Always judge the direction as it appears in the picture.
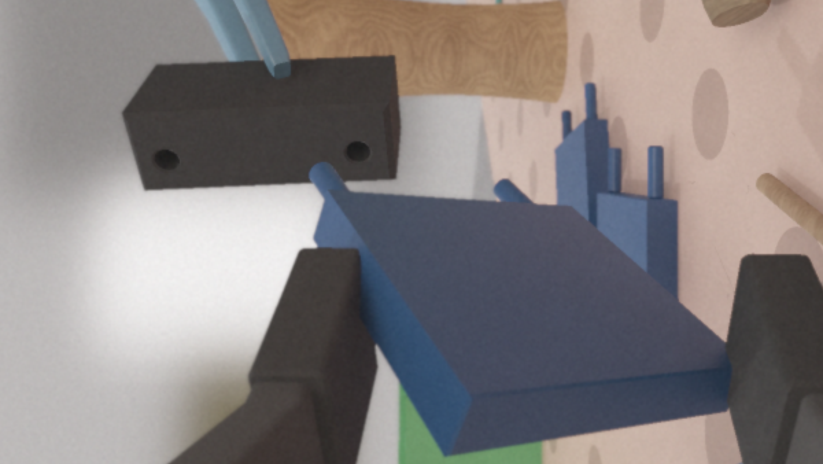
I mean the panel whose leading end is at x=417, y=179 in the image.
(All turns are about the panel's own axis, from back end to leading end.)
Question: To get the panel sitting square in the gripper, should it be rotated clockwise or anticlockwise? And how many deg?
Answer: 24° anticlockwise

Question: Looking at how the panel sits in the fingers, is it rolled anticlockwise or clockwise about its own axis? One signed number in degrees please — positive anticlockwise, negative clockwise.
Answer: -24
